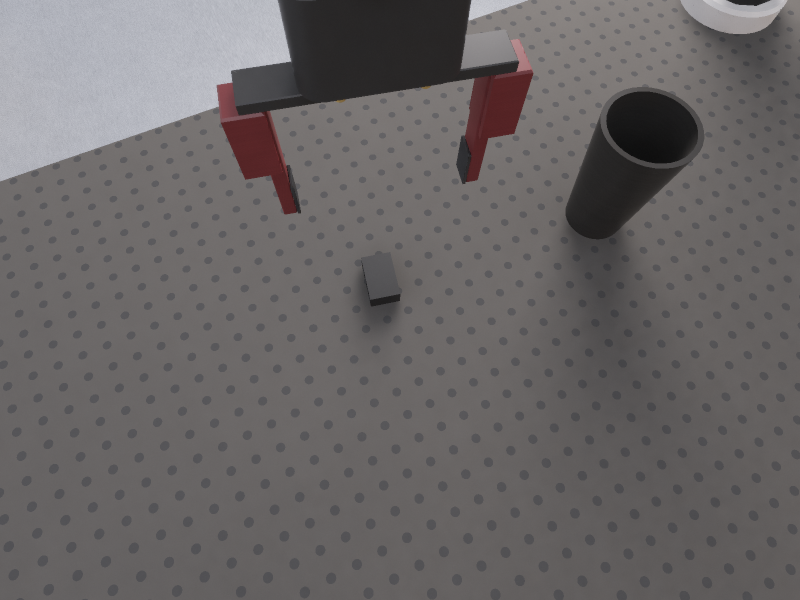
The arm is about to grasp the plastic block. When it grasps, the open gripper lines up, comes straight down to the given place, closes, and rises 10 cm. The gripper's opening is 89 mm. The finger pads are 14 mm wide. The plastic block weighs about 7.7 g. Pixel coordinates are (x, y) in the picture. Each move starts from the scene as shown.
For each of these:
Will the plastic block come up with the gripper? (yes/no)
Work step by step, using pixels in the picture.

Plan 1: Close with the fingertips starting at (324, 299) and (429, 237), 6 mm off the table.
Way in: clear.
The fingers overlap it by 7 mm from their tips.
Width at the pads: 25 mm
Once gripped, the pads press on it about 5° from head-on.
Weight: about 7.7 g
Center of mass: (380, 279), 10 mm horizontally from the middle of where it's gripped
The pads can hold that.
Answer: yes

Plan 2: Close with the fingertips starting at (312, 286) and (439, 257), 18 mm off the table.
Way in: clear.
Between the pads: nothing. They close 6 mm short of it.
Answer: no

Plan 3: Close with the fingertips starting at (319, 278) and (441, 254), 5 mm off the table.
Way in: clear.
The fingers overlap it by 8 mm from their tips.
Width at the pads: 20 mm
Once gripped, the pads press on it head-on.
Weight: about 7.7 g
Center of mass: (380, 279), 12 mm horizontally from the middle of where it's gripped
The pads can hold that.
Answer: yes
